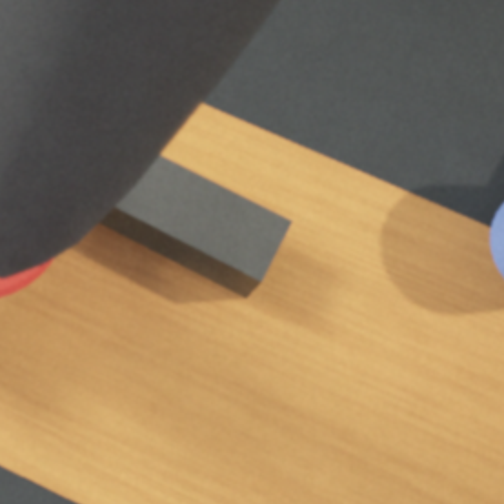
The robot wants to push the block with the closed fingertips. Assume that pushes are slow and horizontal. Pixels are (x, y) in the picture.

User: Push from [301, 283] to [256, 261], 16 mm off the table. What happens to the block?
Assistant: It slides along with almost no turn.
